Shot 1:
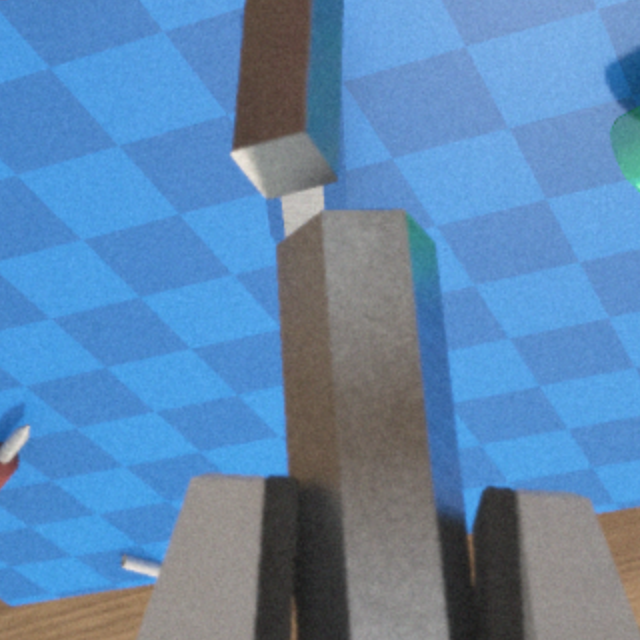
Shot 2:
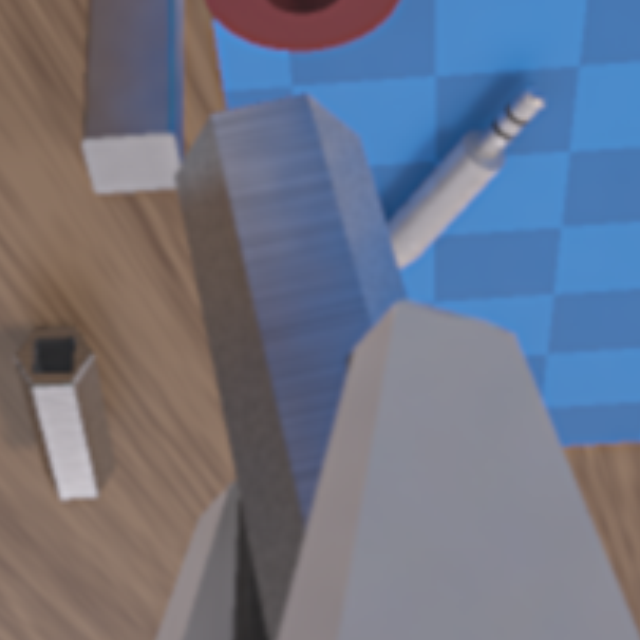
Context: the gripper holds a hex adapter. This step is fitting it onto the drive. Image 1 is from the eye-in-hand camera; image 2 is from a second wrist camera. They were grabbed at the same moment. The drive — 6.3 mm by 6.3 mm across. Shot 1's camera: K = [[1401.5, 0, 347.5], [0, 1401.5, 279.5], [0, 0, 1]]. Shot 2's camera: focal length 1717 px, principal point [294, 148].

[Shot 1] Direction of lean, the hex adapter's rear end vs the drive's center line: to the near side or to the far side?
far side
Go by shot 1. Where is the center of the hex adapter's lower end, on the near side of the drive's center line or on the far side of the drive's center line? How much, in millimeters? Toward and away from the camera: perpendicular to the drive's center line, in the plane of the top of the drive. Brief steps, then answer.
Shot 1: leading end at [355, 241], drive at [285, 167]
Shot 2: leading end at [266, 152], drive at [133, 164]
Let g be the gap along the axis, d the offset away from shot 1's camera, and s the offset to the right in shot 1
s ≈ 5.8 mm
In shot 1 it looks 5.5 mm out along the axis: 0.78 g + 0.63 d - 0.02 s = 5.5
In shot 2 it looks 9.0 mm across the axis (right is positive): 0.95 d + 0.3 s = 9.0
Solving: g = 1.0 mm, d = 7.6 mm
Final answer: far side, 7.6 mm
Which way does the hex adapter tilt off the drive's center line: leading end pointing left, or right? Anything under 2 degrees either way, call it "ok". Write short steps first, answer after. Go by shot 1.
Leading end at [355, 241]
30 mm back along its center line: [386, 614]
If it were straight, that would be at [347, 596]
The difference has a component of 41.4 px right
At about 14.36 px/mm, that's 41.4 / 14.36 = 2.9 mm
Its rear end leans asin(2.9 / 30) = 6° that way, so its leading end points left
Final answer: left
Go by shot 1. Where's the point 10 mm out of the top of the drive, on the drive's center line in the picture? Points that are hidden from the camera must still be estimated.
[278, 275]
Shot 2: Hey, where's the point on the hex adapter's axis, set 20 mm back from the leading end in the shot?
[329, 403]
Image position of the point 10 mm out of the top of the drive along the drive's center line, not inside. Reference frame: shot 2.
[131, 286]
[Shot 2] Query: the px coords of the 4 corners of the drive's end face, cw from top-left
[80, 140], [173, 133], [184, 187], [95, 193]
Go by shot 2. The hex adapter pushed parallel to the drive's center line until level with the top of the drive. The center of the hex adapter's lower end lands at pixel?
[265, 139]
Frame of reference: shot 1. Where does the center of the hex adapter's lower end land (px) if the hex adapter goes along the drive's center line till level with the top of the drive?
[356, 229]
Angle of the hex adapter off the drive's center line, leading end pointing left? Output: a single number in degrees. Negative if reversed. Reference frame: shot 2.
9
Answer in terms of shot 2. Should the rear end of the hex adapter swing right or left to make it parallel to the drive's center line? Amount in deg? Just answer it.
left, 9 degrees
